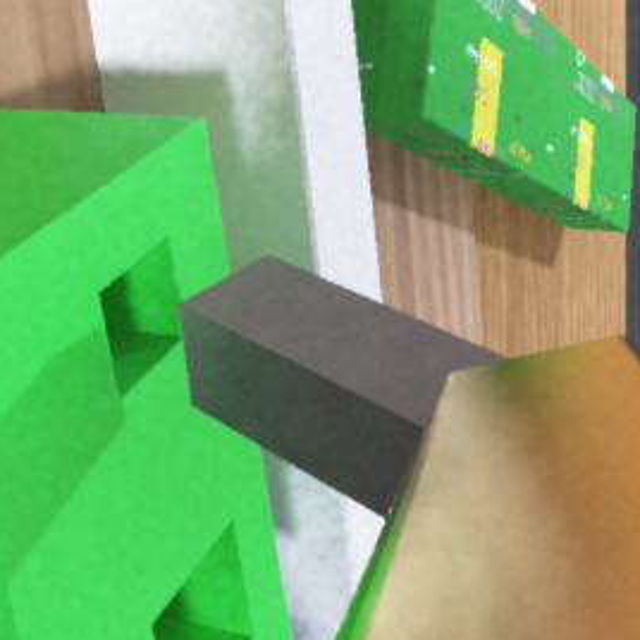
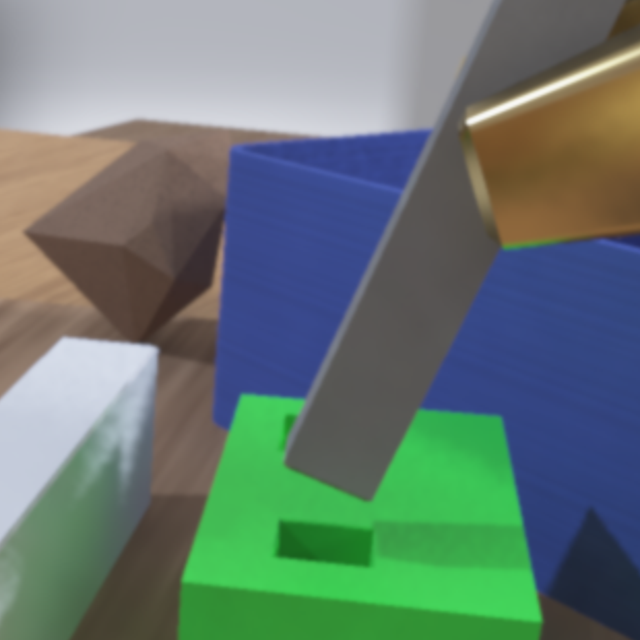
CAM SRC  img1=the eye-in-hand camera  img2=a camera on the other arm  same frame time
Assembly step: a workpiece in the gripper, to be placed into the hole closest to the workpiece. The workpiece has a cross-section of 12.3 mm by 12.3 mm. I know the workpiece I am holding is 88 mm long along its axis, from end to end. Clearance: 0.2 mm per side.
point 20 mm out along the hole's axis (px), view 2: [339, 401]
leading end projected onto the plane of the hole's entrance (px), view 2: [319, 540]
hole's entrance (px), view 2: [324, 542]
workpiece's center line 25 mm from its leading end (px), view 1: [400, 414]
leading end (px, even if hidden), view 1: [226, 326]
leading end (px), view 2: [326, 472]
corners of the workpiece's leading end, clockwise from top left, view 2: [290, 444], [365, 476], [365, 502], [285, 467]
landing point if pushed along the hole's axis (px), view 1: [149, 317]
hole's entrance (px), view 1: [145, 316]

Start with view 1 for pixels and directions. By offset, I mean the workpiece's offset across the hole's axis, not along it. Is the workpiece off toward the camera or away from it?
away

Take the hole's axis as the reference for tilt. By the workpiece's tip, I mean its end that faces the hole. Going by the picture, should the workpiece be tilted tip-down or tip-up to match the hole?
tip-down

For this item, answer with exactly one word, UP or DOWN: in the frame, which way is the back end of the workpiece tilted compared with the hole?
DOWN
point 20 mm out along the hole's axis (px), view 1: [306, 335]
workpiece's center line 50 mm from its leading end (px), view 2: [505, 105]

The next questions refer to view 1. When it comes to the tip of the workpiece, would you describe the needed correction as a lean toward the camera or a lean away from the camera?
Toward
